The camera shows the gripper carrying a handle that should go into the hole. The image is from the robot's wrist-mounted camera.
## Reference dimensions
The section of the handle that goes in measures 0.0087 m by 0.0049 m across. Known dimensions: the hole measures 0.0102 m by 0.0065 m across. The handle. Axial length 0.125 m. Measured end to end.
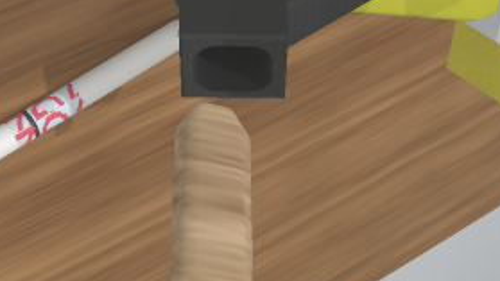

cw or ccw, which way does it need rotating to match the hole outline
ccw

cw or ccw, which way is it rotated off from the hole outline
cw

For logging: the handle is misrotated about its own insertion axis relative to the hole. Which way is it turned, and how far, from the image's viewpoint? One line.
clockwise 16 degrees

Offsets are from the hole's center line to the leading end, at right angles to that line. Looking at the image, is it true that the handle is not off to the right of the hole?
Yes

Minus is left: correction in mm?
2.4 mm

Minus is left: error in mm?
-2.4 mm
